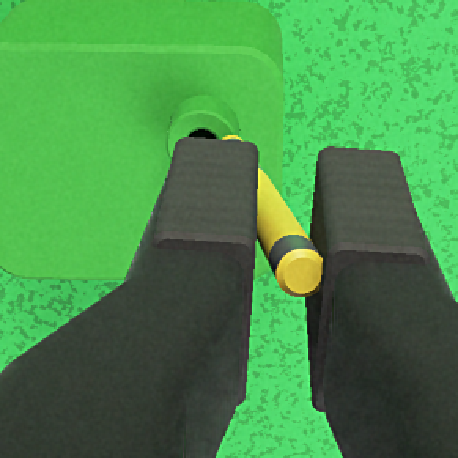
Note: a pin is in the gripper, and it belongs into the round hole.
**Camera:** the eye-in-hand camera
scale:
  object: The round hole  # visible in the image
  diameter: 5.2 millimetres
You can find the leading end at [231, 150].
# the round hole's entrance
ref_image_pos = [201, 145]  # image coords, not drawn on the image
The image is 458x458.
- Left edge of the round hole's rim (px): [185, 143]
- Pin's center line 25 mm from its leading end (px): [249, 182]
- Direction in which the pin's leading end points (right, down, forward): [-0.14, -0.34, 0.93]

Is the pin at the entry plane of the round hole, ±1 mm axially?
Yes
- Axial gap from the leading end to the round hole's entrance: 0.6 mm
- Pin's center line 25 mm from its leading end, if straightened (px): [224, 217]

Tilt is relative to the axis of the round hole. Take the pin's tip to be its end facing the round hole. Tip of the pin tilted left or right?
Left

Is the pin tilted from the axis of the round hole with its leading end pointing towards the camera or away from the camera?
Away

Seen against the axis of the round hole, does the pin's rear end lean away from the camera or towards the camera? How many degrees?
12° towards
